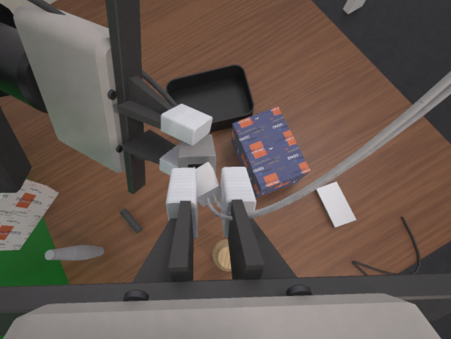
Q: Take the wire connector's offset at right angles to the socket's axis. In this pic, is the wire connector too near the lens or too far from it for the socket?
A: Too near

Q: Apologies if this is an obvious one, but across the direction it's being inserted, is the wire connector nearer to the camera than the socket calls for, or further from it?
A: nearer

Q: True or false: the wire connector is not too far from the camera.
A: True

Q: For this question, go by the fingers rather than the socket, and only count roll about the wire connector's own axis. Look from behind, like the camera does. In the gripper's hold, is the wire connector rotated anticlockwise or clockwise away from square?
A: It's rotated anticlockwise by 29 degrees.

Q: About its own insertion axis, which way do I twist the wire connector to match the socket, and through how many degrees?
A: Clockwise, through 29 degrees.

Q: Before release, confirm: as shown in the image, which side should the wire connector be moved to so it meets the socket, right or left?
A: Left

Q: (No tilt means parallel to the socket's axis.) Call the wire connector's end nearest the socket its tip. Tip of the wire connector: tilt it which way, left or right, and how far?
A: 6° to the right

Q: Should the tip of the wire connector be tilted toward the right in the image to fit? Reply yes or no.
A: yes

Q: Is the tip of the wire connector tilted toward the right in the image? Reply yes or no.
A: no
